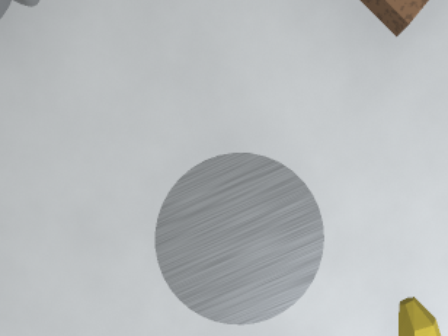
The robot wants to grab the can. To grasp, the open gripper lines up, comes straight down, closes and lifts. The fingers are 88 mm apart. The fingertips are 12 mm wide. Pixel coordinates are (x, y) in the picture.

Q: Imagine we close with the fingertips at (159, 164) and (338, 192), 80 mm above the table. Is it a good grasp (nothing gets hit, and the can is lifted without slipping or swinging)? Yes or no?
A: No
